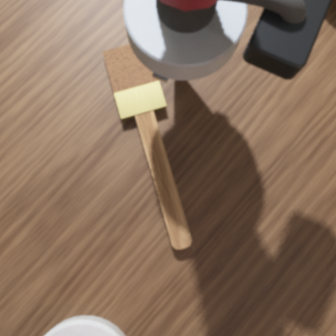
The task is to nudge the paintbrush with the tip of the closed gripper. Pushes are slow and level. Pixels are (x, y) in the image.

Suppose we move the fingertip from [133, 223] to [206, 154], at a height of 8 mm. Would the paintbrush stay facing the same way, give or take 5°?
No
